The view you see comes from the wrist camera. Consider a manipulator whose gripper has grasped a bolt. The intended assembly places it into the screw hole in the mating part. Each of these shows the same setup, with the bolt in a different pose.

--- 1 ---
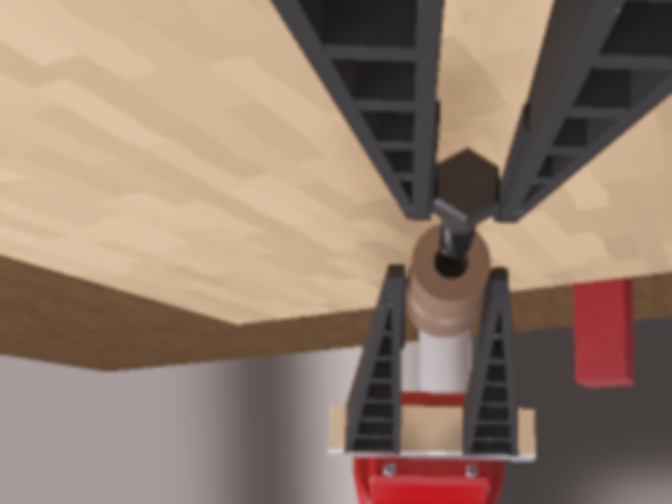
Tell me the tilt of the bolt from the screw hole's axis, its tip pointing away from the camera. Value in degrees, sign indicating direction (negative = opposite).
0.0
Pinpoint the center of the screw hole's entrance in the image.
[451, 261]

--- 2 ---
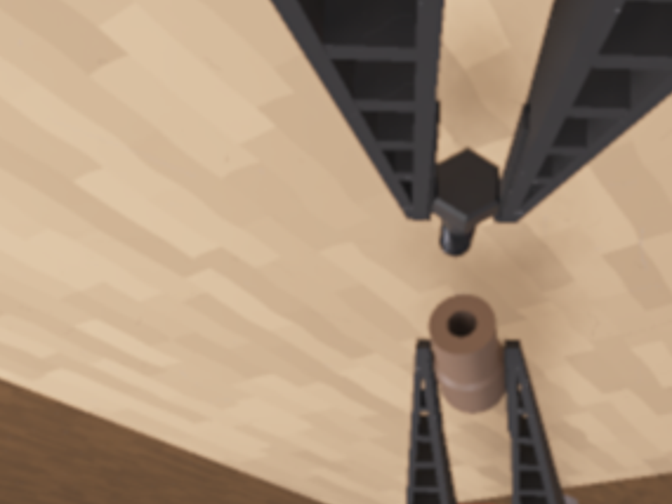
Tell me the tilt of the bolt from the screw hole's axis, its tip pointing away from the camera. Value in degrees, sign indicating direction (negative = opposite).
18.4
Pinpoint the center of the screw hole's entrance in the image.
[461, 323]

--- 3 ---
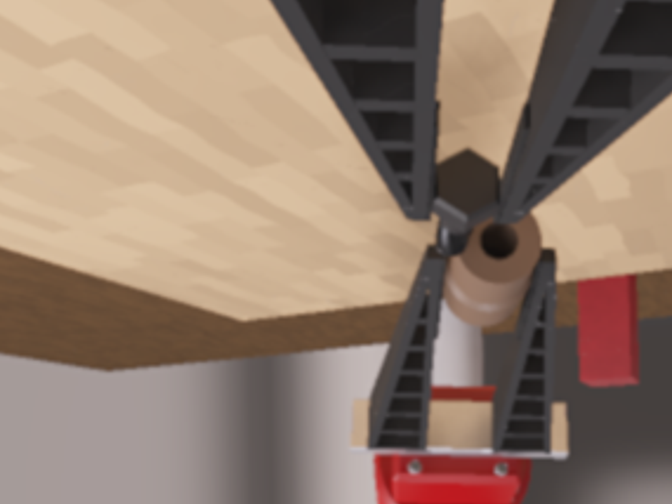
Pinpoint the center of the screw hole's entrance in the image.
[499, 240]

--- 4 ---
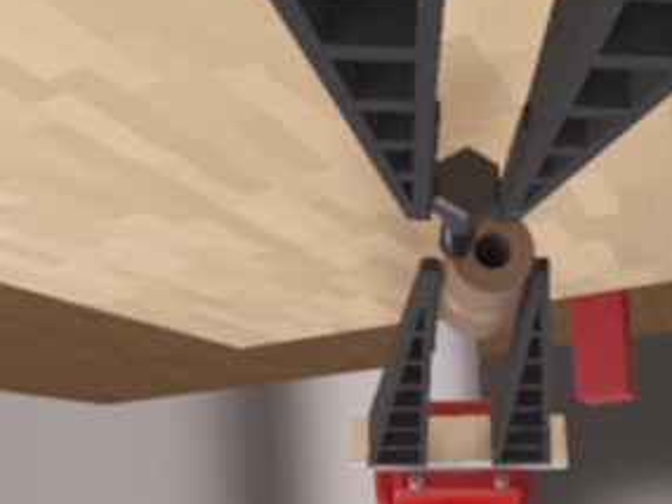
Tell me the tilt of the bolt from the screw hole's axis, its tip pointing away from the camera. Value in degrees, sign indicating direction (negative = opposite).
0.0
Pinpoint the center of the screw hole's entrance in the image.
[492, 250]

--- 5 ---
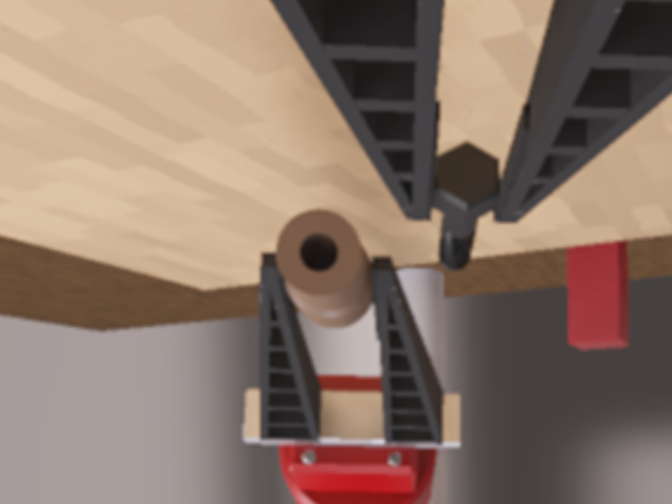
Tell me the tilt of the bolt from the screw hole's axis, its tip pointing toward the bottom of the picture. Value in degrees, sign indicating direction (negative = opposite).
11.4
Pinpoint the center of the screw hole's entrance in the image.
[318, 252]

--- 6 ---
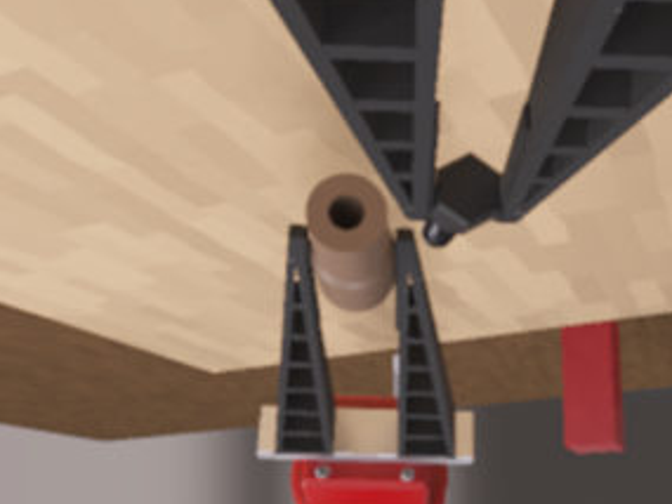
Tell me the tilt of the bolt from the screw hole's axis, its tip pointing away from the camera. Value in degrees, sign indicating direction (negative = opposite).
10.5
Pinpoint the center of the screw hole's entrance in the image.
[346, 212]
